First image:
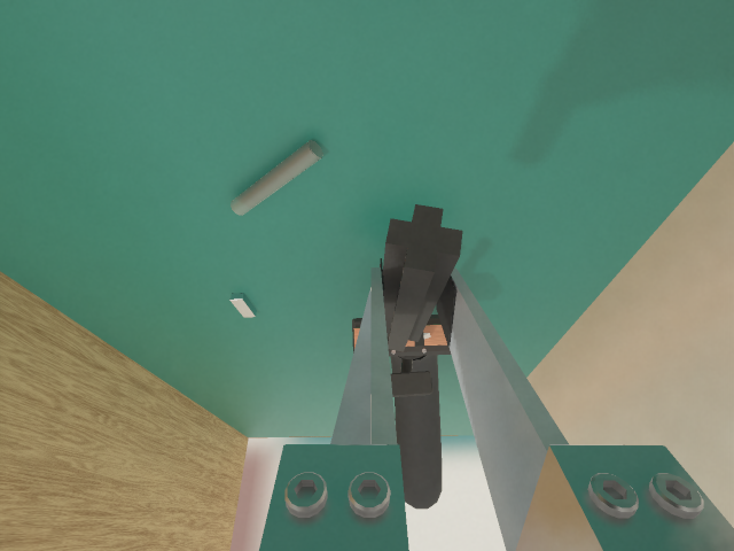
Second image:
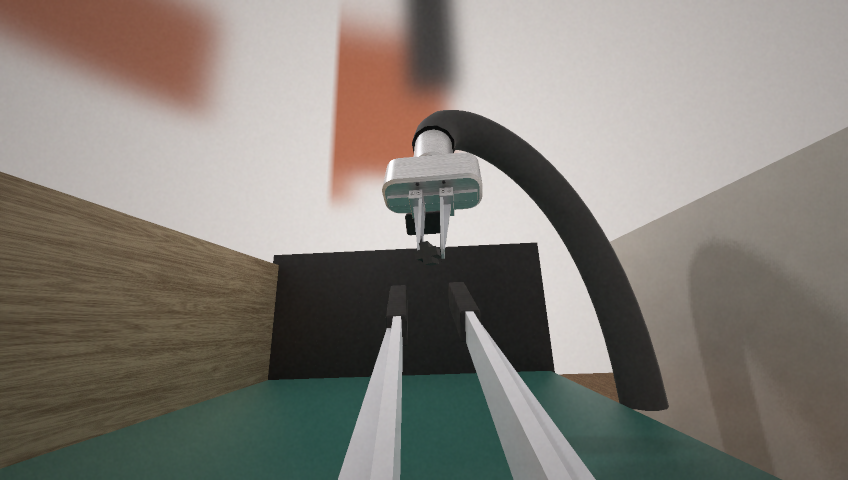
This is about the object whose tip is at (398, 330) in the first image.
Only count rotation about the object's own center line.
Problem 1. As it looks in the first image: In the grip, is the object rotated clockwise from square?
yes
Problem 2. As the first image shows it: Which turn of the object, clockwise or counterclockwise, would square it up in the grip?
counterclockwise
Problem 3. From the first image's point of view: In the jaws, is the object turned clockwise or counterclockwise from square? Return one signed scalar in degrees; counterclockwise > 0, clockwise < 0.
-11
